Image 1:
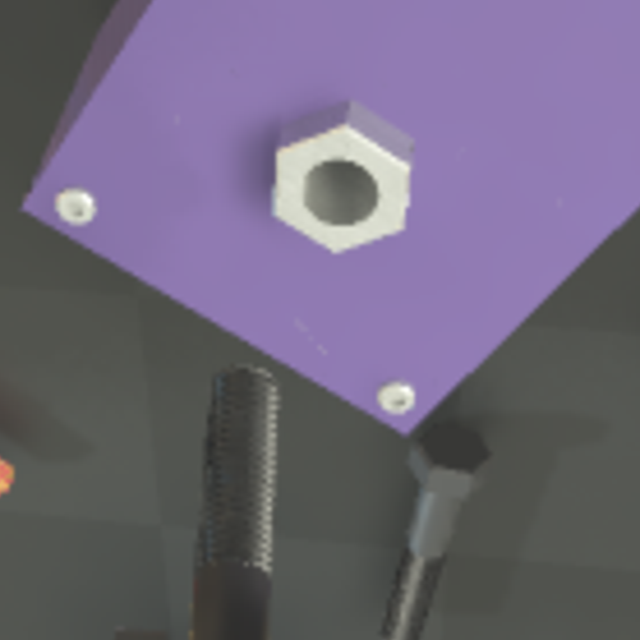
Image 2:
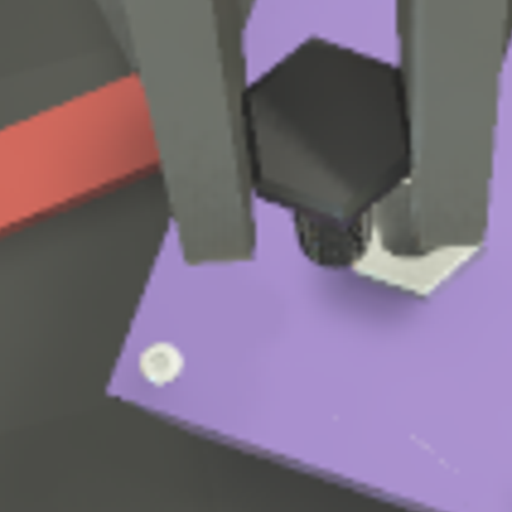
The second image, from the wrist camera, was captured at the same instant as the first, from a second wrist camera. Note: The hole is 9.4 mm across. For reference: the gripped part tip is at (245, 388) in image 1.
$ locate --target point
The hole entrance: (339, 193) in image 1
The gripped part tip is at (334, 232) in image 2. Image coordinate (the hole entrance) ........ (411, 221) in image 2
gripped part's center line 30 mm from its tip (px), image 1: (231, 606)
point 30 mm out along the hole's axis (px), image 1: (304, 354)
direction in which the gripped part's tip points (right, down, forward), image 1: [0.05, -0.79, 0.61]
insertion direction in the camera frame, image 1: [0.17, -0.72, 0.67]
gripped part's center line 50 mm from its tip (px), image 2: (327, 127)
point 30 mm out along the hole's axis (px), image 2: (382, 156)
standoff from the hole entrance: 29 mm
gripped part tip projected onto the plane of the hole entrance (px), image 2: (369, 285)
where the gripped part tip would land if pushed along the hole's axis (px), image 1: (284, 233)

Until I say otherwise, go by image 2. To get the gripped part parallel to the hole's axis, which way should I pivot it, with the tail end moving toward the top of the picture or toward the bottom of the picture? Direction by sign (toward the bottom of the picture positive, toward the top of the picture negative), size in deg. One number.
-4

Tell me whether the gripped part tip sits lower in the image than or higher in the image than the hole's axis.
lower

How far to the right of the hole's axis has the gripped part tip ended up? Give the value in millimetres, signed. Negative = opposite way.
-5

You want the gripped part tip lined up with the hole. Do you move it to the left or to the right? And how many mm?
right, 5 mm

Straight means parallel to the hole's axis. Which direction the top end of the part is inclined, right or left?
It is inclined to the right.

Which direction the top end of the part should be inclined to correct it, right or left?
It should be inclined to the left.
